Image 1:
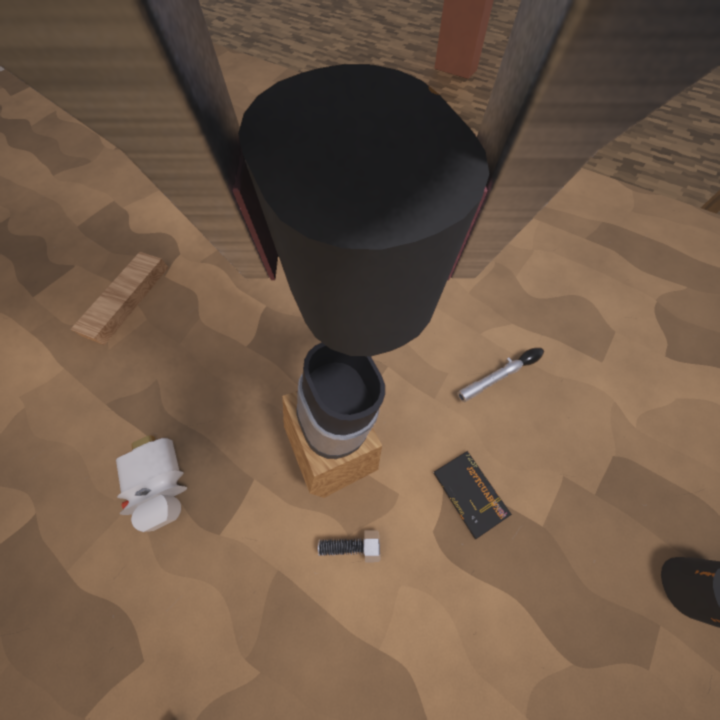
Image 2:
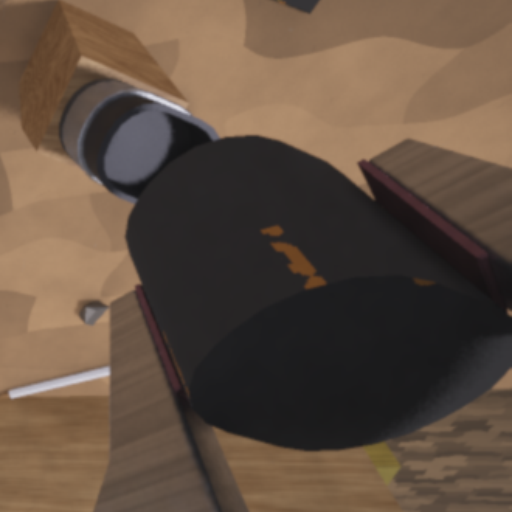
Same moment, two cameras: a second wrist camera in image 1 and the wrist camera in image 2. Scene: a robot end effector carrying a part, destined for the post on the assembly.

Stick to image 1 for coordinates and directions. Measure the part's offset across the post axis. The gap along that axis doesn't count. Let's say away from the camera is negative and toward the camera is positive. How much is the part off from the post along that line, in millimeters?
-1.3 mm
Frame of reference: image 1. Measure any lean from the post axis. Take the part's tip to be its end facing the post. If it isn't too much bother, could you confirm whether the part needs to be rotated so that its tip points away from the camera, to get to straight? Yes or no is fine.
No
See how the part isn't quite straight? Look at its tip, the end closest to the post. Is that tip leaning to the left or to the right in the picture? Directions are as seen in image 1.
Right
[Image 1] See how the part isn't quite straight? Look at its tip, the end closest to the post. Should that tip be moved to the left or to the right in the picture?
Left
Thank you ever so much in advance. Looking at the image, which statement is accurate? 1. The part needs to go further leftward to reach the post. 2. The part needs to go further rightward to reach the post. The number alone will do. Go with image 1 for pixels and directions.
2
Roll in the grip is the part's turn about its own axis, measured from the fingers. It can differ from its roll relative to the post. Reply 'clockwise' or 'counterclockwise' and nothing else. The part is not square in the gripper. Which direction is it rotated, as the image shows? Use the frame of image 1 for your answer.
counterclockwise
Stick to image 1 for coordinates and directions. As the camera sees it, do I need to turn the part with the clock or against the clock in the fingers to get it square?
with
